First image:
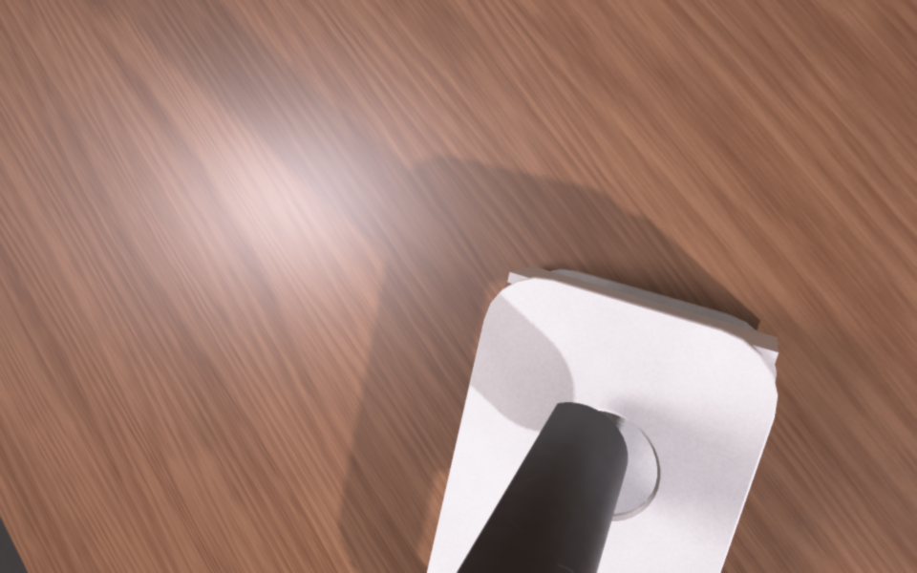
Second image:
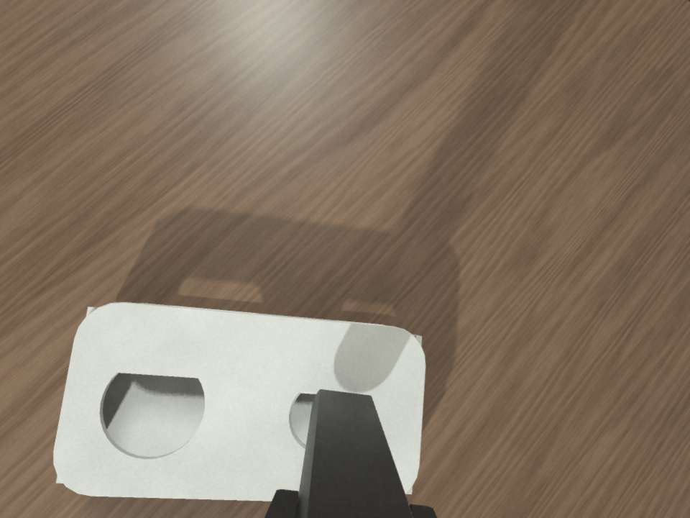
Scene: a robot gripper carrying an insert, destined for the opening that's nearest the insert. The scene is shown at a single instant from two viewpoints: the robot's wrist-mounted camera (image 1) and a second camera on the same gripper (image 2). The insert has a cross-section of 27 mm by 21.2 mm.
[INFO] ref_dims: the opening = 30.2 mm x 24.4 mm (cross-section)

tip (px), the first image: (575, 450)
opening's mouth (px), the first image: (599, 464)
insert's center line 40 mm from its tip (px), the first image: (532, 542)
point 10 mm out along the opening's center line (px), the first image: (590, 479)
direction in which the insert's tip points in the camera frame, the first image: [0.38, -0.23, 0.90]
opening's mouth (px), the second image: (324, 416)
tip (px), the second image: (343, 410)
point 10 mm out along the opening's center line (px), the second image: (327, 422)
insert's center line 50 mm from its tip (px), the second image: (348, 464)
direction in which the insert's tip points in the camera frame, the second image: [-0.04, 0.05, 1.00]
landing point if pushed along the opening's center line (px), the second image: (339, 404)
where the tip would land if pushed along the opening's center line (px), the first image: (585, 436)

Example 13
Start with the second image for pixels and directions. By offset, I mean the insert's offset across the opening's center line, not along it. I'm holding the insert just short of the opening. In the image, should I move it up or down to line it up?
down

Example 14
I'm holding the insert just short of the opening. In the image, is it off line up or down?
up

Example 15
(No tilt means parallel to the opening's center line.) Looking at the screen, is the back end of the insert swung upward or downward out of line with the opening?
downward

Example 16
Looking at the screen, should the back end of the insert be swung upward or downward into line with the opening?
upward

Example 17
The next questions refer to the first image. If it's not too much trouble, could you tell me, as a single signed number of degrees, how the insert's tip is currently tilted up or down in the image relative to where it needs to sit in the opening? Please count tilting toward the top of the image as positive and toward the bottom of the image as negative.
+7°

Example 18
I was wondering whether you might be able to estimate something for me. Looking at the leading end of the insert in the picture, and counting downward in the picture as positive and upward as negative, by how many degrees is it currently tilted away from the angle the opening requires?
-7°

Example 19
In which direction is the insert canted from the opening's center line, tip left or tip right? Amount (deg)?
left, 4°
